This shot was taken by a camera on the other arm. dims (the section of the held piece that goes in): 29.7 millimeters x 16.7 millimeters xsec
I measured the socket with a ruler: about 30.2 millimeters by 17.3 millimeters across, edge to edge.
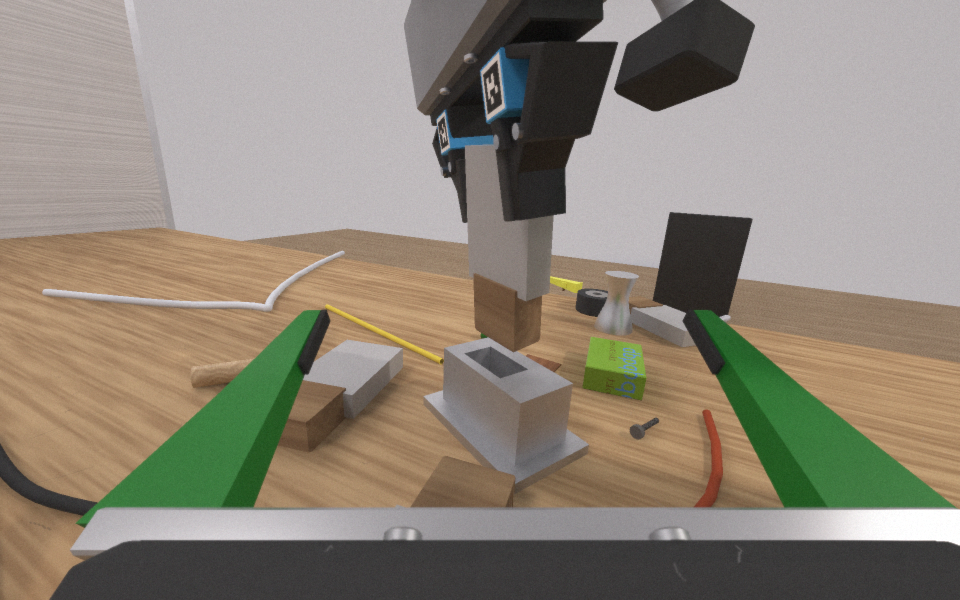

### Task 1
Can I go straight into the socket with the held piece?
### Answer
Not yet. Swing the held piece's tail end 3 degrees right and 7 degrees away from the camera, pivoting on its leading end. Twist it 2 degrees clockwise, as seen from its tail end. Shift the held piece 4.7 mm left and 2.5 mm toward the camera. Then guide it straight in.
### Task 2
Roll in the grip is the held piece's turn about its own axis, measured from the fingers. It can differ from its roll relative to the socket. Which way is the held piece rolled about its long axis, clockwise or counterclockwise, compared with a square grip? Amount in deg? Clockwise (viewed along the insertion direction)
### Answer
Counterclockwise, 17 degrees
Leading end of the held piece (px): (506, 335)
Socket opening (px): (495, 361)
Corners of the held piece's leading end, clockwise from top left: (476, 330), (500, 321), (538, 341), (513, 352)
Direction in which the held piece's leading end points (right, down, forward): [0.02, 0.92, 0.40]
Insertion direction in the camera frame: [-0.05, 0.95, 0.30]
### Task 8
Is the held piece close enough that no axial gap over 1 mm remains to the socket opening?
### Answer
No
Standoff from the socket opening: 13.1 mm
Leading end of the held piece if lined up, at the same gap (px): (496, 336)
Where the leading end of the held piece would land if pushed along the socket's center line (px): (504, 359)
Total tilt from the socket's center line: 7 degrees
